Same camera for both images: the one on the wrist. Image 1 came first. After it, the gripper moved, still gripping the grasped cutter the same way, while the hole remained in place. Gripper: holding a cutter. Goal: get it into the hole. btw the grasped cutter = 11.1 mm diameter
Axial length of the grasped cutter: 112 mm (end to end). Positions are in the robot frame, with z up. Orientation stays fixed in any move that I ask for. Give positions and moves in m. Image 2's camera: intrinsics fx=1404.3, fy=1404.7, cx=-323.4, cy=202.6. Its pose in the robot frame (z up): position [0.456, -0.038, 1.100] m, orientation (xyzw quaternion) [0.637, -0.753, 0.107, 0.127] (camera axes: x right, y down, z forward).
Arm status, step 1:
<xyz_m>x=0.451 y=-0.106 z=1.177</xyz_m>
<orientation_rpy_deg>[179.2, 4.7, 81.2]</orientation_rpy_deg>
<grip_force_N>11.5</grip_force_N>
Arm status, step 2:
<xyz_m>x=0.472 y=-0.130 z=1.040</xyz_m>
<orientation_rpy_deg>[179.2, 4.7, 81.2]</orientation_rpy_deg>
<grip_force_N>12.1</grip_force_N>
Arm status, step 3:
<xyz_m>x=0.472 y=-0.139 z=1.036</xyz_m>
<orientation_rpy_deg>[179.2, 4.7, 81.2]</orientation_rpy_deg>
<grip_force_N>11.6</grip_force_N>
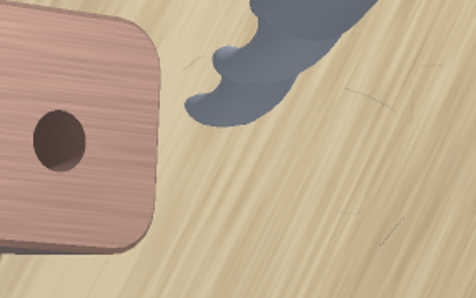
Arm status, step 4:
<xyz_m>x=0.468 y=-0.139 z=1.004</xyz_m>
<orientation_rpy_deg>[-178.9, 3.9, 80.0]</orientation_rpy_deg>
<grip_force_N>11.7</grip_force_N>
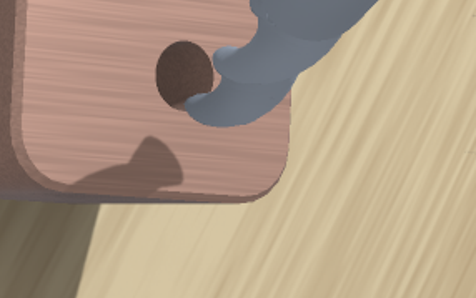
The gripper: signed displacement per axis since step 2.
x=-0.004 y=-0.009 z=-0.036

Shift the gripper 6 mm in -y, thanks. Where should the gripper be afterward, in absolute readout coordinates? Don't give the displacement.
x=0.468 y=-0.145 z=1.004
